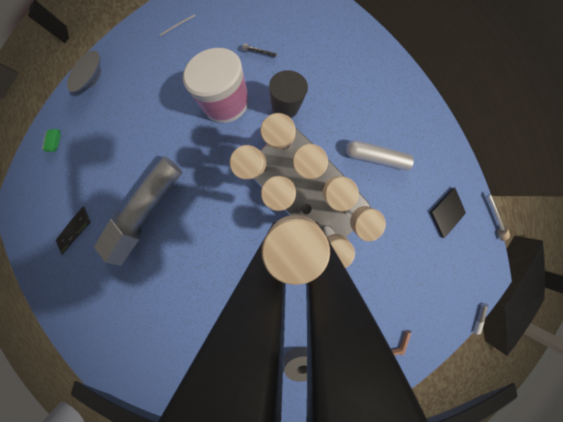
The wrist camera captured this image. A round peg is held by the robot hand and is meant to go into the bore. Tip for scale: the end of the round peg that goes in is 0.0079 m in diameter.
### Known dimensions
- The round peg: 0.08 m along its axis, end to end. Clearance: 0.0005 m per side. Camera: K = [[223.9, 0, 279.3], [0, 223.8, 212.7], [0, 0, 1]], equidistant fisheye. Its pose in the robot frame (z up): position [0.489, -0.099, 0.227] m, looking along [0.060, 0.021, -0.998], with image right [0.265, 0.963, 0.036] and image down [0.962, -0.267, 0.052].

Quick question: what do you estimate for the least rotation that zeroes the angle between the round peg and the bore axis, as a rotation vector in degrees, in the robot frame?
[2, 4, 0]

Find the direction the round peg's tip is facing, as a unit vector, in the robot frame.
[-0.01, 0.11, -0.99]

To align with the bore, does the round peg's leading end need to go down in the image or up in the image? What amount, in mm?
0 mm

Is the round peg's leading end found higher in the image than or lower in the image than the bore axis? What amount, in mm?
0 mm

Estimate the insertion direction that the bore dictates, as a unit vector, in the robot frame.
[-0.08, 0.15, -0.99]

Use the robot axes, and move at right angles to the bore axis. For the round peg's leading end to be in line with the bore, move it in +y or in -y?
+y

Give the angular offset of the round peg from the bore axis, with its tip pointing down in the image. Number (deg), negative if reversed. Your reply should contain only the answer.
5

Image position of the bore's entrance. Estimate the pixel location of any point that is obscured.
(306, 209)

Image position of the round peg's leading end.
(295, 219)

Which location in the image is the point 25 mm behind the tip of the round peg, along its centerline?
(295, 225)

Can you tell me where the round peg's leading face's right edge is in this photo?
(300, 219)

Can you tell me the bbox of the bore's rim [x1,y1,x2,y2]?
[300, 203, 311, 214]

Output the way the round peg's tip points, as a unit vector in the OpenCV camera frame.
[0.07, -0.09, 0.99]

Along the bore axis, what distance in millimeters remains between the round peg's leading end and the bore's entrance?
Unclear from nearly end-on: roughly 35 to 54 mm. A side view would help.

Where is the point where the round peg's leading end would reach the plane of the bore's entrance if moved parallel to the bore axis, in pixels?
(296, 209)

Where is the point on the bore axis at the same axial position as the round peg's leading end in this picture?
(308, 219)
